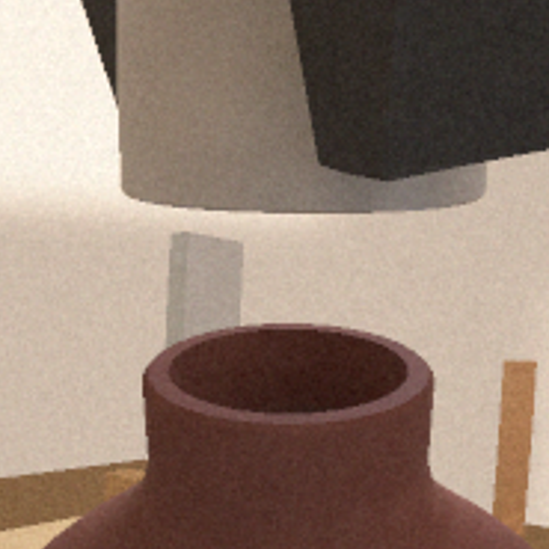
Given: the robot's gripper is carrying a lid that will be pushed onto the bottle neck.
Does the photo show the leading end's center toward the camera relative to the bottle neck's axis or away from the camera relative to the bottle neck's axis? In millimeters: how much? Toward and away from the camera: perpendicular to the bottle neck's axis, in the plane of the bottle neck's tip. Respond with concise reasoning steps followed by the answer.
Leading end at (303, 185), bottle neck at (288, 365)
Gap along the axis ≈ 17.4 mm
Pushed straight on, it lands at (301, 374)
Its miss has a component of 8.7 px toward the camera
Scale that way ≈ 3.79 px/mm
Offset = 8.7 / 3.79 = 2.3 mm
So: toward, 2.3 mm
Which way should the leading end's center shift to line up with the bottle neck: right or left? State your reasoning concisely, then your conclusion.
Leading end at (303, 185), bottle neck at (288, 365)
Gap along the axis ≈ 17.4 mm
Pushed straight on, it lands at (301, 374)
Its miss has a component of 13.6 px right
Scale that way ≈ 10.7 px/mm
Offset = 13.6 / 10.7 = 1.3 mm
So: left
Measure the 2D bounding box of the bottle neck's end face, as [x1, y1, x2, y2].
[147, 323, 428, 423]
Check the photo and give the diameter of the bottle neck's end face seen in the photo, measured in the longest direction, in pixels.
281 px
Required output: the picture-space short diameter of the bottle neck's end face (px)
100 px
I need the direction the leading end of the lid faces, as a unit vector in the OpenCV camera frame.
[-0.01, 0.93, 0.37]
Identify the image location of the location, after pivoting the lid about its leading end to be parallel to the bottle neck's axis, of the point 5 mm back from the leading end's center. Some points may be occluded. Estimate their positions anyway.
(304, 127)
